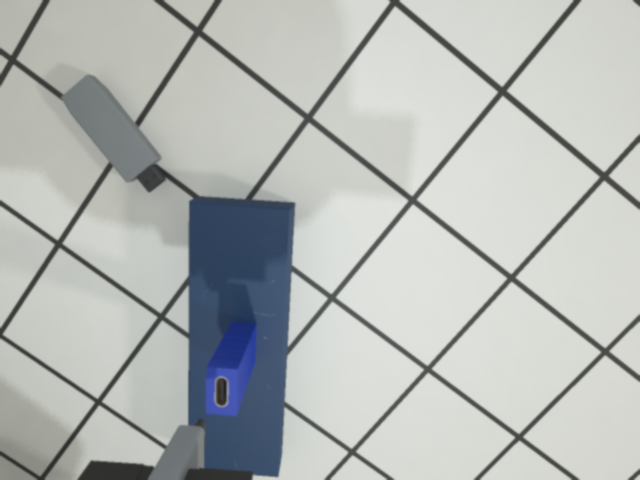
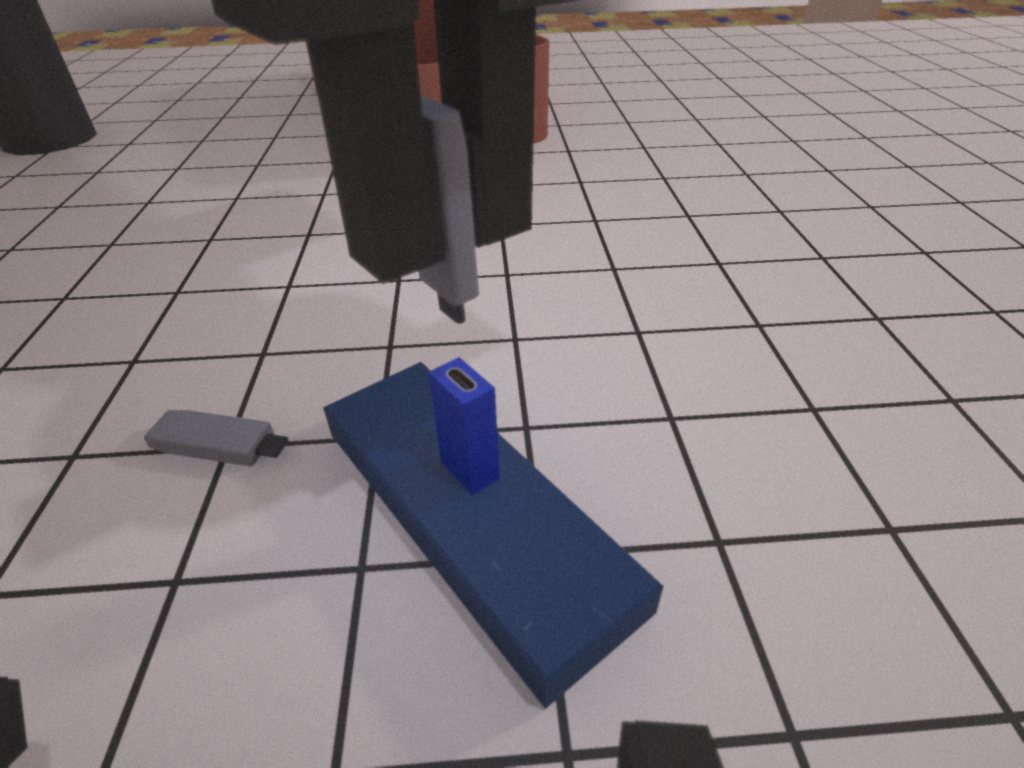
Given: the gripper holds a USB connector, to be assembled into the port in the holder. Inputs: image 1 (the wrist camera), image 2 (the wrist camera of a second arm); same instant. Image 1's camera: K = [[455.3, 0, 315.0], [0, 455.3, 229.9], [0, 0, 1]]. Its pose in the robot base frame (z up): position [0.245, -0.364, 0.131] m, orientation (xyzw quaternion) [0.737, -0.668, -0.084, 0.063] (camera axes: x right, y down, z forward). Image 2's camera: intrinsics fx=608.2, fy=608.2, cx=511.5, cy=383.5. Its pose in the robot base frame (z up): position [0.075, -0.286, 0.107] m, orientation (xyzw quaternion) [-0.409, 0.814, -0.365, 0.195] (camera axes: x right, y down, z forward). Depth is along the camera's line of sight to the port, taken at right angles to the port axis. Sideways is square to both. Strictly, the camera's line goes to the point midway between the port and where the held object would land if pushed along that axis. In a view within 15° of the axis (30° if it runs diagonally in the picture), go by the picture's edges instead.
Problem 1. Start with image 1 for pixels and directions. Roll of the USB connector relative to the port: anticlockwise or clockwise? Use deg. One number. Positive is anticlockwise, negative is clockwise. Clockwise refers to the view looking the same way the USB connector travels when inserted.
0
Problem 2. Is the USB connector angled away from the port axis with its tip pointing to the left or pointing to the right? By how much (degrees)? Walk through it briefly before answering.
Tip at (200, 432)
10 mm back along its center line: (187, 461)
If it were straight, that would be at (188, 461)
The difference has a component of 1.1 px to the left
At about 4.42 px/mm, that's 1.1 / 4.42 = 0.2 mm
Its back end leans asin(0.2 / 10) = 1° that way, so its tip points to the right
Answer: right, 1 degree
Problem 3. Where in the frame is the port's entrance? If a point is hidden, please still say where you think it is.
(221, 391)
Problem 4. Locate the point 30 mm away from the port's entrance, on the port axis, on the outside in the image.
(189, 466)
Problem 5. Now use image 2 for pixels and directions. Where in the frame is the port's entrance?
(461, 379)
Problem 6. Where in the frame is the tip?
(452, 315)
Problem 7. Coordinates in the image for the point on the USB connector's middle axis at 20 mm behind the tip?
(441, 230)
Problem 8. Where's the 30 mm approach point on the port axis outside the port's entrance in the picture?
(450, 267)
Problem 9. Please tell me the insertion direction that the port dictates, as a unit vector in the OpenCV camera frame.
[0.02, 0.75, 0.66]
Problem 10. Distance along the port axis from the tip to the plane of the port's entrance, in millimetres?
18.5 mm
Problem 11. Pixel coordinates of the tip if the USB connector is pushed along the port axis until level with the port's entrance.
(459, 380)
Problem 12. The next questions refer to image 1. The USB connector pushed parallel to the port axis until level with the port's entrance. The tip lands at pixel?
(219, 391)
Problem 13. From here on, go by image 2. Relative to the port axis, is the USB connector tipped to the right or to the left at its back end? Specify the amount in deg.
left, 1 degree
